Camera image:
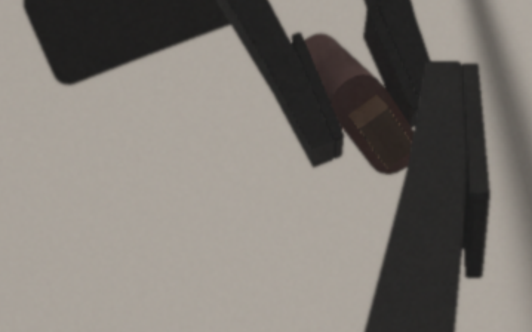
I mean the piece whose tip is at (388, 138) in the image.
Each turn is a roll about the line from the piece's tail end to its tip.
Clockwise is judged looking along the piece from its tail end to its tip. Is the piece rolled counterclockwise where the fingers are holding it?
no
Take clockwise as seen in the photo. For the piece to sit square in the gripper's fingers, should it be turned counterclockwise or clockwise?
clockwise
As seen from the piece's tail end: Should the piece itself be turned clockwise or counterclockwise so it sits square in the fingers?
counterclockwise
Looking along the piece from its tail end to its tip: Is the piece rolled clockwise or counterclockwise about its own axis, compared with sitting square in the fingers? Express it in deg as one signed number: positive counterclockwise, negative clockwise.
-16
